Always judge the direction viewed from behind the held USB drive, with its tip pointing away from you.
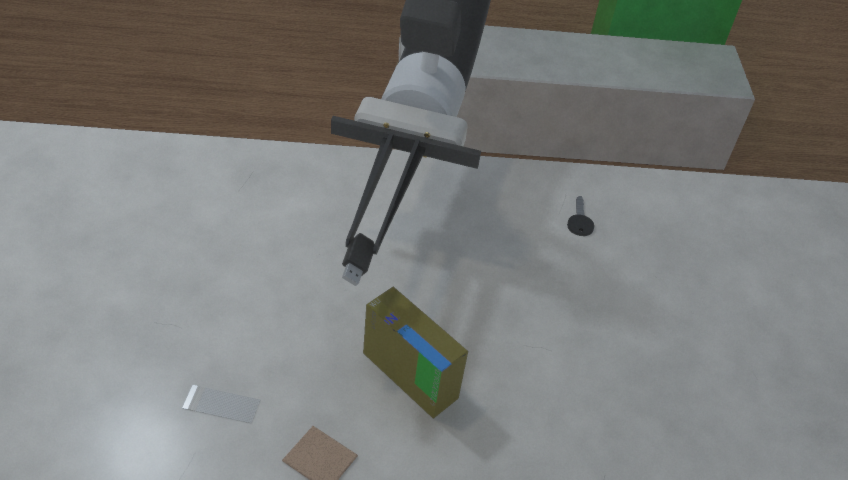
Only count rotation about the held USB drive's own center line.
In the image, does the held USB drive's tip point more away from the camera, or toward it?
toward
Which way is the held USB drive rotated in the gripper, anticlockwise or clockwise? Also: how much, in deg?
anticlockwise, 31 deg
